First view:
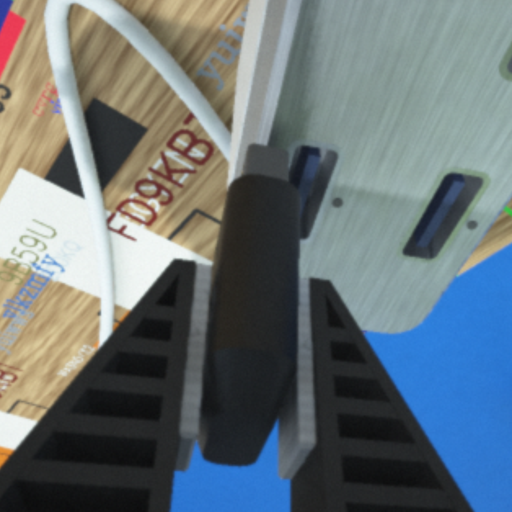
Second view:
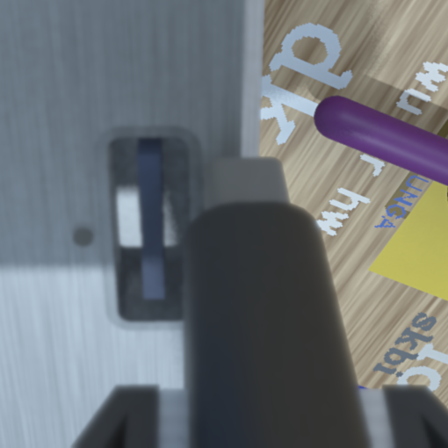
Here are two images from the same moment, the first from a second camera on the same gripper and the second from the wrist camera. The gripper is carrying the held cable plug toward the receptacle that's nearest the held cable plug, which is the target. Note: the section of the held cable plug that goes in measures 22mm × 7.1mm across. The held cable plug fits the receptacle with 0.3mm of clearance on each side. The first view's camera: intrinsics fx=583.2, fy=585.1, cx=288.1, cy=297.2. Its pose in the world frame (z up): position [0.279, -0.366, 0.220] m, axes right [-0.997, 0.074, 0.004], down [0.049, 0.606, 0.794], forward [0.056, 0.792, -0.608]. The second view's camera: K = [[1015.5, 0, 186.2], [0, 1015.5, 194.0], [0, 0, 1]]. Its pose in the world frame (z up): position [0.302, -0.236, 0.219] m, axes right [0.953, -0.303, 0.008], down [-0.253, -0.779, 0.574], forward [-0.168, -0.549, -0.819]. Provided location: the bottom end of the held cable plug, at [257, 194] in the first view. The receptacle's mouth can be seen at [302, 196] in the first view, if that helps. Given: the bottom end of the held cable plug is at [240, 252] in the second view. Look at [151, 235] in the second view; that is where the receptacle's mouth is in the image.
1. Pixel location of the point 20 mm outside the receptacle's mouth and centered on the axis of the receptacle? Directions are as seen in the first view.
[305, 281]
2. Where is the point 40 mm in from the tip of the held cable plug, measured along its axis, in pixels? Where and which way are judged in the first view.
[240, 396]
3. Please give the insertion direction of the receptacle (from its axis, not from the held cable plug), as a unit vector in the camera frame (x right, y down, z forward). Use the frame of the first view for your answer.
[0.00, -0.79, 0.61]
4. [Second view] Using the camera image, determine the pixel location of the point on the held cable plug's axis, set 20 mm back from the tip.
[260, 407]
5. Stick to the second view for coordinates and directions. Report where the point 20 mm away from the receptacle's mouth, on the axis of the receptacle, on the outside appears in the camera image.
[146, 385]
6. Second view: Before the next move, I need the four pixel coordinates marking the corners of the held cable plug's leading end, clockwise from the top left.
[204, 156], [283, 154], [271, 336], [202, 337]
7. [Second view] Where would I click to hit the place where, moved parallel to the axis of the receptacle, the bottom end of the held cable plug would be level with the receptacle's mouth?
[238, 238]
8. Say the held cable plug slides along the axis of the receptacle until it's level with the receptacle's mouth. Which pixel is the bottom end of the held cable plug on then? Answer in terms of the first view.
[257, 186]
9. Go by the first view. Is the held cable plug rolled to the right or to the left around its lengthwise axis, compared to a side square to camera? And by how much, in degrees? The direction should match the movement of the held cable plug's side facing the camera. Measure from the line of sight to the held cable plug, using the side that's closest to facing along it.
right, 7 degrees
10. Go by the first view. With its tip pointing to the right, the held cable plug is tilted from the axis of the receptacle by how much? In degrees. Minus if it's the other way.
2
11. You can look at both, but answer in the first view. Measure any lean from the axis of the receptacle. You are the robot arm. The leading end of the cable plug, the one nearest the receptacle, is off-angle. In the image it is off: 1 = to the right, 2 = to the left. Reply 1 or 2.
1
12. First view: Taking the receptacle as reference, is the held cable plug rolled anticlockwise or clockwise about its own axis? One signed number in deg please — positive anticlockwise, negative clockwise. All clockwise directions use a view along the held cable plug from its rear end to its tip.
-1
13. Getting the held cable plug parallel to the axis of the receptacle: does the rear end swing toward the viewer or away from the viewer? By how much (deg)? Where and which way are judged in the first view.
0 degrees
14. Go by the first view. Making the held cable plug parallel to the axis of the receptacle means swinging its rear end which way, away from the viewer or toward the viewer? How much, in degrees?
0 degrees
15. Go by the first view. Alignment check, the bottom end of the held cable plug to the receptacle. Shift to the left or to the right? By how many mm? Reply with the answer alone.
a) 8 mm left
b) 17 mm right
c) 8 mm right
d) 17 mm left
c
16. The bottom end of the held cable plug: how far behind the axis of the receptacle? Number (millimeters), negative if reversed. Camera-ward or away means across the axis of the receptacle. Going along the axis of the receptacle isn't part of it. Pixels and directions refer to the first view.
-2
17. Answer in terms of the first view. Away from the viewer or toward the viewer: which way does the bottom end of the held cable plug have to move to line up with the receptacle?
away
